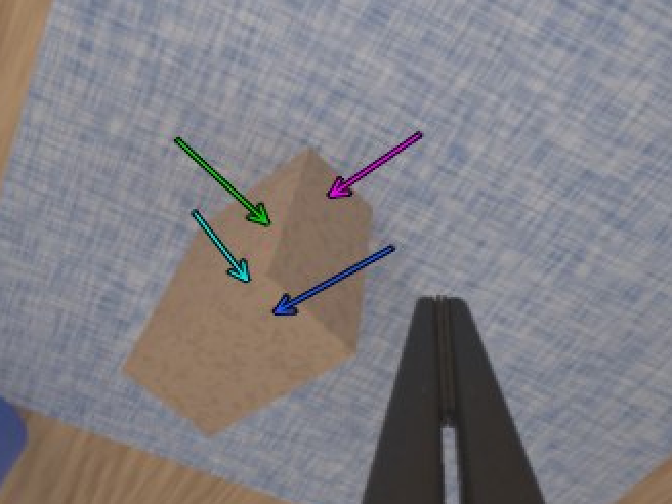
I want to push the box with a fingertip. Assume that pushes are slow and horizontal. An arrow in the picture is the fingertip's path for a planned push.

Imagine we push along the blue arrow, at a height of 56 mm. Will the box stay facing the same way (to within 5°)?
Yes

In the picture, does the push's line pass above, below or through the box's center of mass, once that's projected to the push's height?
Through it

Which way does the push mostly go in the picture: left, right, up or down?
left

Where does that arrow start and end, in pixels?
From [391, 248] to [276, 312]
